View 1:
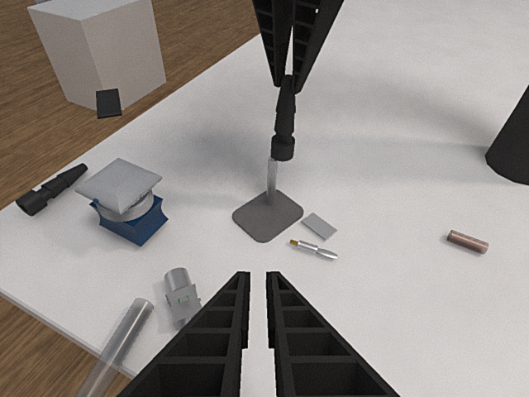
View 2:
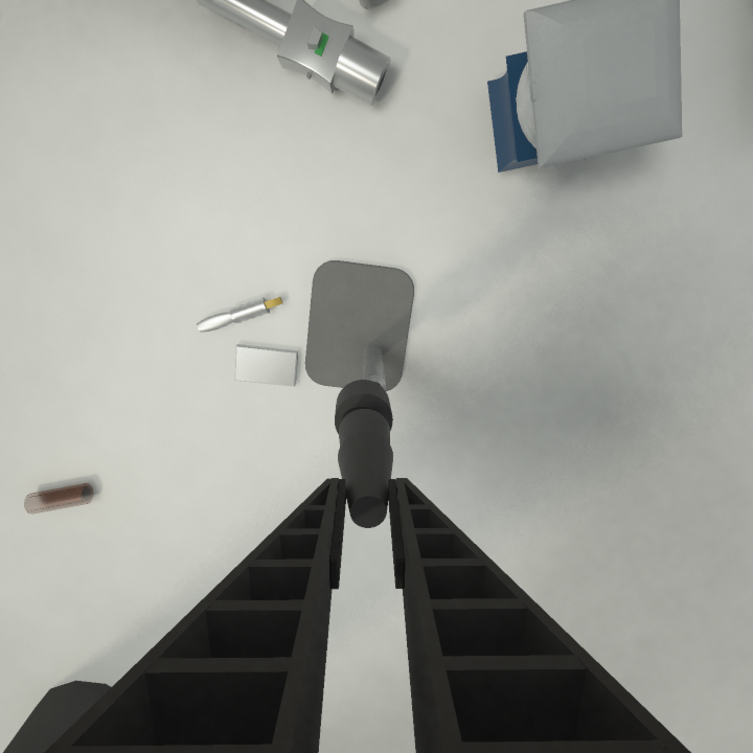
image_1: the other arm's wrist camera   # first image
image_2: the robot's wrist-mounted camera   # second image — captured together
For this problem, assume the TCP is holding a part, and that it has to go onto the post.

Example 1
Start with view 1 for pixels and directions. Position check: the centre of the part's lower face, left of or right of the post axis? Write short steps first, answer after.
Leading end at (282,154), post at (273,156)
Gap along the axis ≈ 0.5 mm
Pushed straight on, it lands at (282,155)
Its miss has a component of 8.4 px right
Scale that way ≈ 1.1 px/mm
Offset = 8.4 / 1.1 = 7.6 mm
=> right
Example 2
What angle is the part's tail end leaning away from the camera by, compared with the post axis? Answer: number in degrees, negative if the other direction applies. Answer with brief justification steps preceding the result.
If it were straight, the part would be seen about 52° from end-on
It's seen about 54° from end-on
Its tail end leans 54 - 52 = 2° away from the camera, so its leading end points toward the camera
=> 2
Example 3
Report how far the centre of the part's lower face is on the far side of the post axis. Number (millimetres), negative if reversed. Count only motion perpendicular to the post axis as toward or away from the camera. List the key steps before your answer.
View 1: leading end at (282,154), post at (273,156)
View 2: leading end at (362,404), post at (374,387)
Let g be the gap along the axis, d the offset away from view 1's camera, and s the offset to the right in view 1
s ≈ 7.6 mm
In view 1 it looks 2.2 mm out along the axis: 0.79 g + 0.62 d - 0.01 s = 2.2
In view 2 it looks 6.4 mm out along the axis: 0.3 g + 0.81 d + 0.51 s = 6.4
Solving: g = 0.6 mm, d = 2.9 mm
=> 2.9
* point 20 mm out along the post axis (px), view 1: (274,138)
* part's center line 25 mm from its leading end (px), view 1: (284,131)
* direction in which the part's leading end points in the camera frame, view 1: [-0.03, 0.73, 0.69]
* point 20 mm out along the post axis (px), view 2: (375,405)
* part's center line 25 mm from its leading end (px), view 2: (364,431)
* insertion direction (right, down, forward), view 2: [-0.01, -0.27, 0.96]
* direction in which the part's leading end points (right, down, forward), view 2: [-0.04, -0.29, 0.95]
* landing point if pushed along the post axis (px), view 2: (362,404)
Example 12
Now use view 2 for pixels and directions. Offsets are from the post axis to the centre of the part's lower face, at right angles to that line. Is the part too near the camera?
No
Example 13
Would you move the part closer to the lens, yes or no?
Yes
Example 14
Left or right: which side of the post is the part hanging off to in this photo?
left
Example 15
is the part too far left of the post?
yes
